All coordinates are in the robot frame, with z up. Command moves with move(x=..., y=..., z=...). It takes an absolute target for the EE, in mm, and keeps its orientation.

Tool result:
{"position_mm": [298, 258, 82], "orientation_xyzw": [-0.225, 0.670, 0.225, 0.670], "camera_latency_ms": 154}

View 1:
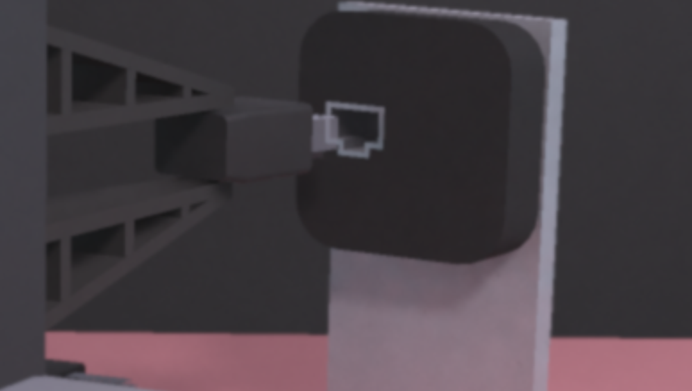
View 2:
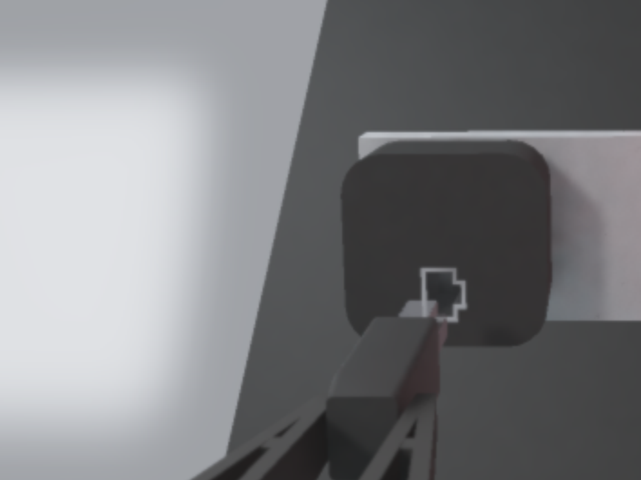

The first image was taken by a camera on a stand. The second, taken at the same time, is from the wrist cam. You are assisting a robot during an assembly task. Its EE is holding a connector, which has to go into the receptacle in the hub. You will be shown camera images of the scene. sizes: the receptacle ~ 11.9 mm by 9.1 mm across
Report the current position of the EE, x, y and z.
[298, 258, 82]
